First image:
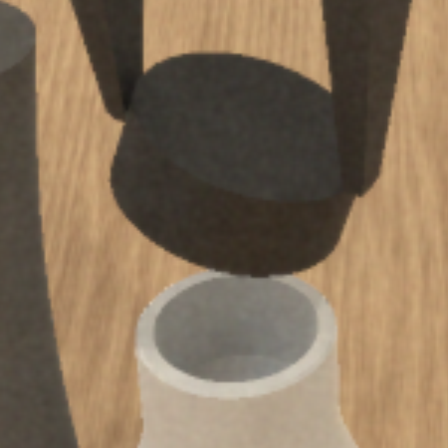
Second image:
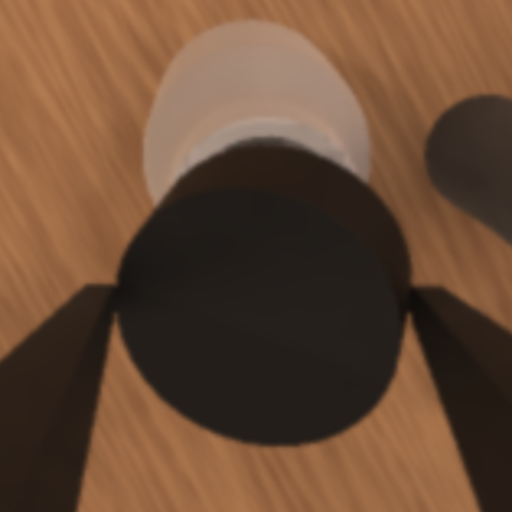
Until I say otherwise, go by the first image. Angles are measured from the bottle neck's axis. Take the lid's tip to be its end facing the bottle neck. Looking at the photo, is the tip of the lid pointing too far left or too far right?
It's pointing too far left.

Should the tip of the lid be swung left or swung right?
It should be swung right.

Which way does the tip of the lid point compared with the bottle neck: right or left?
Left
